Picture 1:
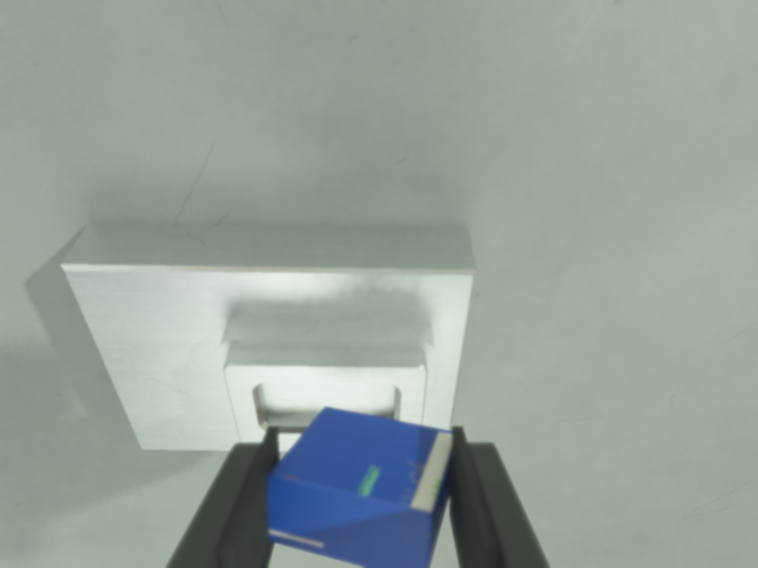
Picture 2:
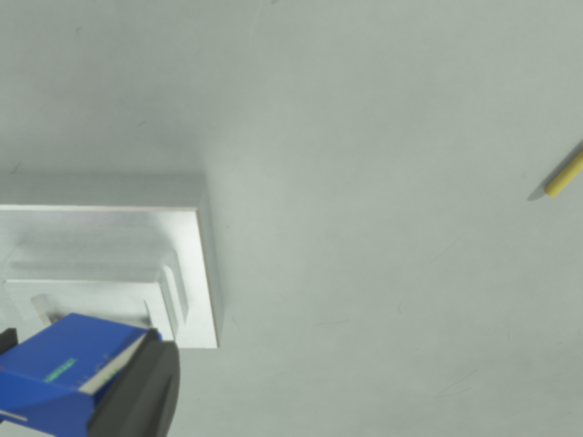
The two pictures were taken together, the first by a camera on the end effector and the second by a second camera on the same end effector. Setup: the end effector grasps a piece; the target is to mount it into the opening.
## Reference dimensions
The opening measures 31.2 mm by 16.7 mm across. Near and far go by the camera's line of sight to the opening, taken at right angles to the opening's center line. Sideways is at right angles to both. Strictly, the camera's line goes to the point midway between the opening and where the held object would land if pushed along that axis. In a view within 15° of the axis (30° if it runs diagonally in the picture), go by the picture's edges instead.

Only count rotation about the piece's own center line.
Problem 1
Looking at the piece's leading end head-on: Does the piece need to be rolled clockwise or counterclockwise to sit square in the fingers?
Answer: Clockwise
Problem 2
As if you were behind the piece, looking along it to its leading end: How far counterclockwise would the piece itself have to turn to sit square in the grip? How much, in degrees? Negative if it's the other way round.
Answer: 4
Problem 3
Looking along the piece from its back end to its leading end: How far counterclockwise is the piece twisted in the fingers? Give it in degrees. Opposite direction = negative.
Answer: -4
